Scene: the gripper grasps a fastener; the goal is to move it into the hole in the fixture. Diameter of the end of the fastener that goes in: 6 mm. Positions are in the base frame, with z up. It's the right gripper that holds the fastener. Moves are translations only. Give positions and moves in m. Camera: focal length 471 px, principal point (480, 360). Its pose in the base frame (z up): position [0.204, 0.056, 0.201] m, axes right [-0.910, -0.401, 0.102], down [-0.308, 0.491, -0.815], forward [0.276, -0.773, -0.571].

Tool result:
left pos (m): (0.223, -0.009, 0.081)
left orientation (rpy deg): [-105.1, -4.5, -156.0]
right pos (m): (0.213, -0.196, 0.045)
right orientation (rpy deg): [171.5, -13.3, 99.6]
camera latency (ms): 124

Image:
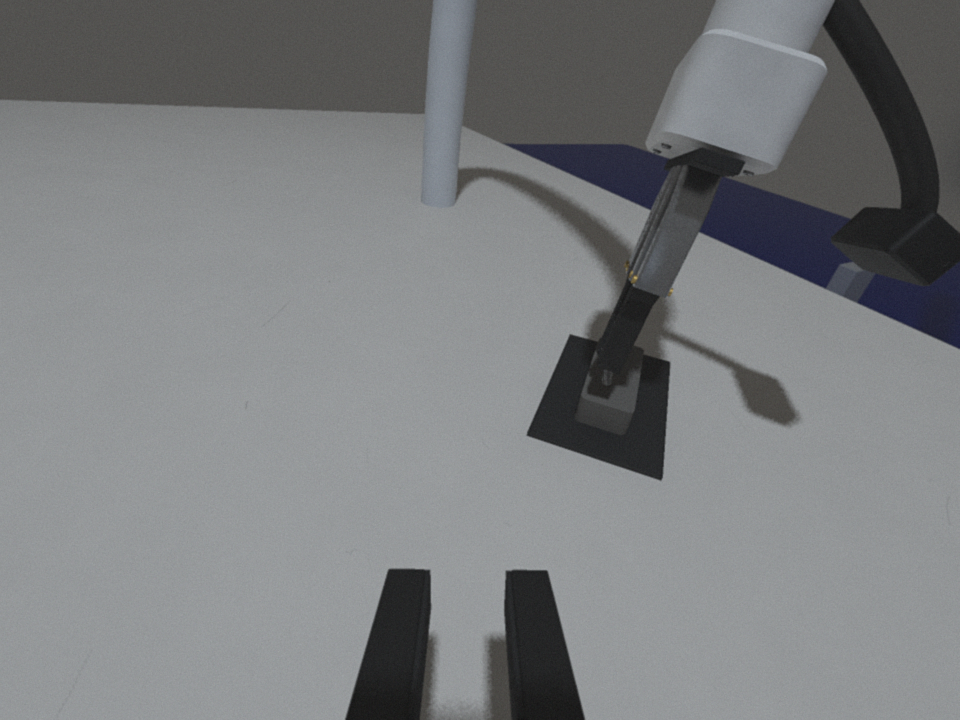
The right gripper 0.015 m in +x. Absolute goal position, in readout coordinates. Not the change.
(0.228, -0.196, 0.045)

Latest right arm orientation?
[171.5, -13.3, 99.6]

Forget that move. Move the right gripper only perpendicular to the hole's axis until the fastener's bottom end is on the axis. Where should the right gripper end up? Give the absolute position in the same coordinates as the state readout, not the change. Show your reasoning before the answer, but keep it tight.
Now at (0.213, -0.196, 0.045)
Move by (0.000, -0.003, 0.000)
x: 0.213 + 0.000 = 0.213
y: -0.196 - 0.003 = -0.199
z: 0.045 + 0.000 = 0.045
Answer: (0.213, -0.199, 0.045)
